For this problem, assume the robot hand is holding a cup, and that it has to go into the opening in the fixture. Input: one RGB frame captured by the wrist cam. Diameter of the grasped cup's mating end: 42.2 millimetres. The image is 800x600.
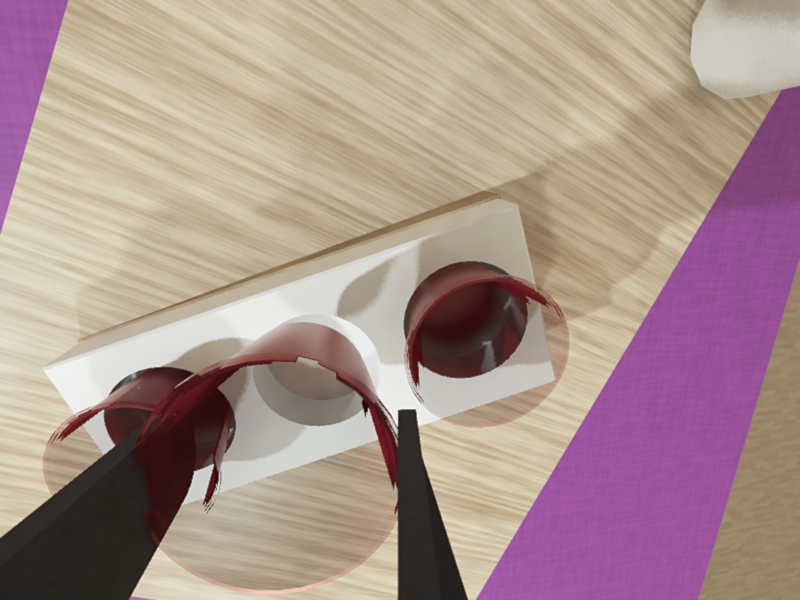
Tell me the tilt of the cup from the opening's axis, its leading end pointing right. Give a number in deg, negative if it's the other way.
1.4
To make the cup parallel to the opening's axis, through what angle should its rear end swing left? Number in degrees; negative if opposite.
-1.4
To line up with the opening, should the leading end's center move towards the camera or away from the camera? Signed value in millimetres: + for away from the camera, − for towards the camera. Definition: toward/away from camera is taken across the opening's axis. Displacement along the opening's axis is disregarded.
13
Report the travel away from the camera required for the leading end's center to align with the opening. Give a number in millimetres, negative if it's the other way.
13
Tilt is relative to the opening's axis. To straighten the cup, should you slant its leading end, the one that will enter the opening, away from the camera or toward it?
toward
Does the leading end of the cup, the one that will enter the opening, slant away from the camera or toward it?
away
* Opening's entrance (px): [317, 372]
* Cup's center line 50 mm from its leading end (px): [275, 478]
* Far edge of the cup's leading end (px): [292, 439]
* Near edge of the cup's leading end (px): [316, 323]
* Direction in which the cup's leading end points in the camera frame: [-0.09, -0.22, 0.97]
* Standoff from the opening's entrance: 32 mm
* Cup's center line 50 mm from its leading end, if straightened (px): [277, 498]
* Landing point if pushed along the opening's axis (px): [313, 342]
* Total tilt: 6.1°
